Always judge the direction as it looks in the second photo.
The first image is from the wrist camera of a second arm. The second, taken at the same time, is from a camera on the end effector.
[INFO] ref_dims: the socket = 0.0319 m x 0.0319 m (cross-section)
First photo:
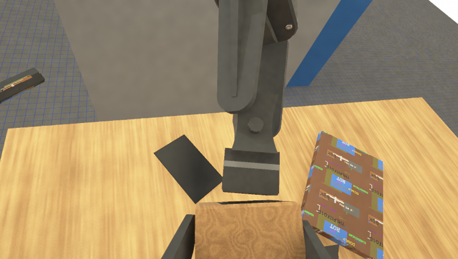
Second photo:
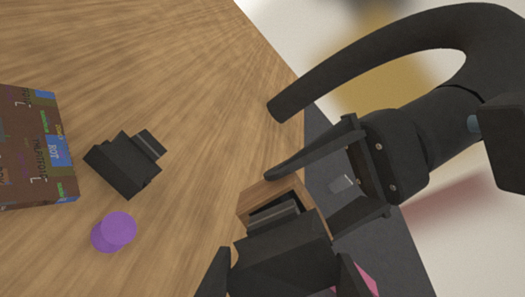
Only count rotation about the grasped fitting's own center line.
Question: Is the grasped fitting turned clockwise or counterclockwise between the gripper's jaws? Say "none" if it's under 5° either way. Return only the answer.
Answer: counterclockwise
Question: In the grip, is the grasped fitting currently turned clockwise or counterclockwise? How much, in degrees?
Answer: counterclockwise, 27°
